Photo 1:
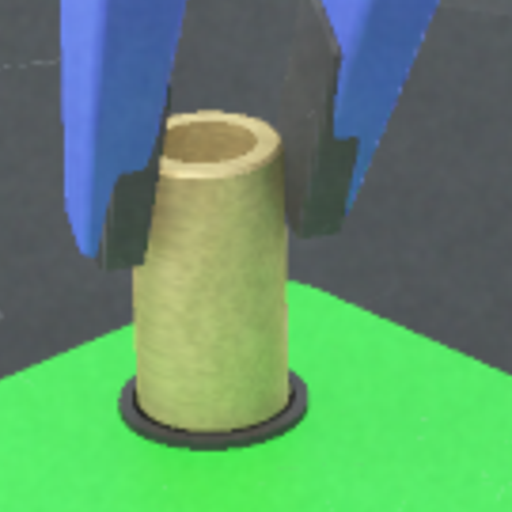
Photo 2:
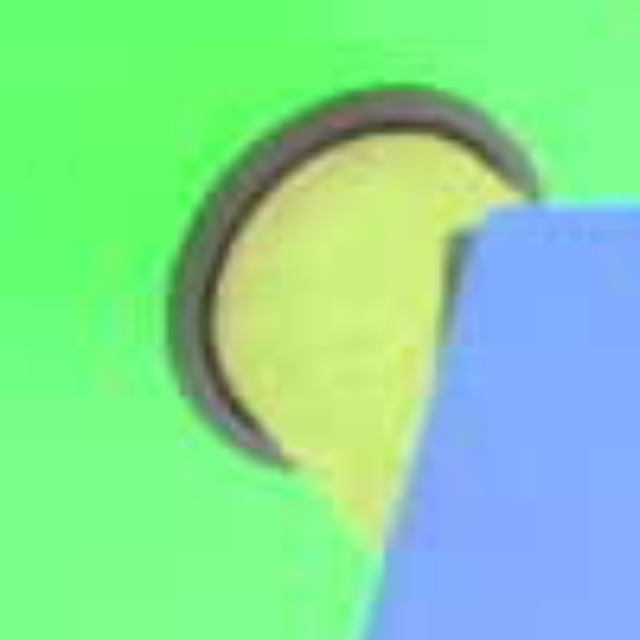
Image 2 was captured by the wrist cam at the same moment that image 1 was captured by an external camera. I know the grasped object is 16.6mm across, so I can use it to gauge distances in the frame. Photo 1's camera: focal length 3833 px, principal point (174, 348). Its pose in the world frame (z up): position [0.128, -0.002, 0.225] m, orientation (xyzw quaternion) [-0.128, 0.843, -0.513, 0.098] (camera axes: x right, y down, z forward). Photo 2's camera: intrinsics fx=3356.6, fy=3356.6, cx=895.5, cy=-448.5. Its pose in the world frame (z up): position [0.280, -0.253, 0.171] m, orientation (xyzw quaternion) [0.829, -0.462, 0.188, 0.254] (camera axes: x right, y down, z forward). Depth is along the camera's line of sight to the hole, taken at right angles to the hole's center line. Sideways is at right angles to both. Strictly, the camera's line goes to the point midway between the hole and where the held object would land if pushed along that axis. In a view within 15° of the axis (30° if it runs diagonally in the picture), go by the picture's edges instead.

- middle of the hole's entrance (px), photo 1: (213, 396)
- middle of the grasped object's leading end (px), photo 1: (213, 394)
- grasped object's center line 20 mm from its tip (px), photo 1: (207, 229)
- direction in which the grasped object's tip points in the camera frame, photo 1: [0.04, 0.89, 0.45]
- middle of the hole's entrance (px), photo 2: (368, 285)
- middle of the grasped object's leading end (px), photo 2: (369, 286)
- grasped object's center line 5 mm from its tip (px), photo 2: (412, 329)
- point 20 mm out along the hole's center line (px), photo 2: (551, 470)
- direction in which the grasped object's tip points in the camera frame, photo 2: [-0.55, -0.25, 0.80]
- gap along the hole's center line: 0.1 mm
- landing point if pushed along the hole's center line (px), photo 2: (368, 285)
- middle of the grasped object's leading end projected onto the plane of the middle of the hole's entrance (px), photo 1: (213, 396)
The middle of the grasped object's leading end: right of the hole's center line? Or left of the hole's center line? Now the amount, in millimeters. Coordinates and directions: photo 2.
0.0 mm
